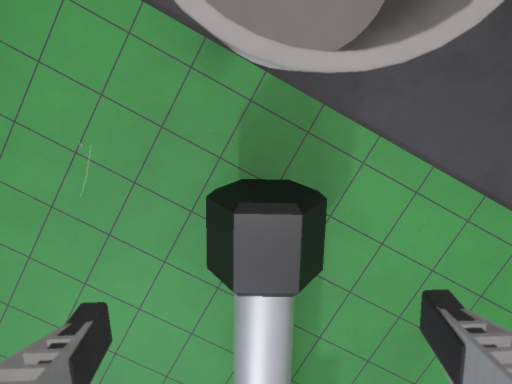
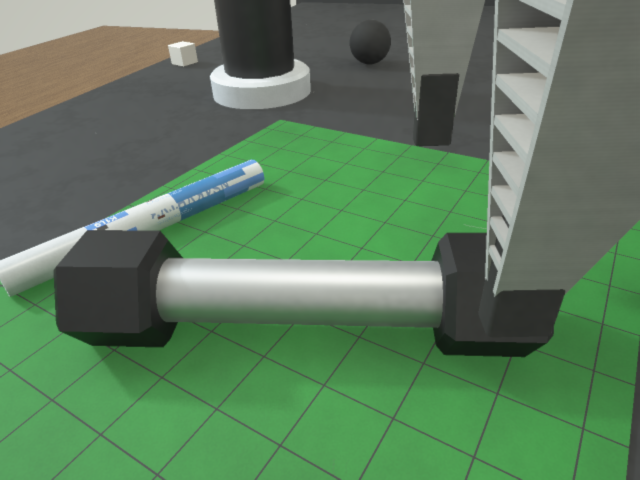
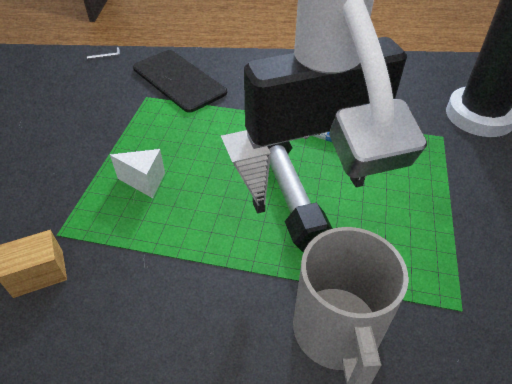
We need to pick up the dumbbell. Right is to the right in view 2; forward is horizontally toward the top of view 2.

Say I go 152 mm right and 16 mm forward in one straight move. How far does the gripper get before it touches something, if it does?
About 73 mm
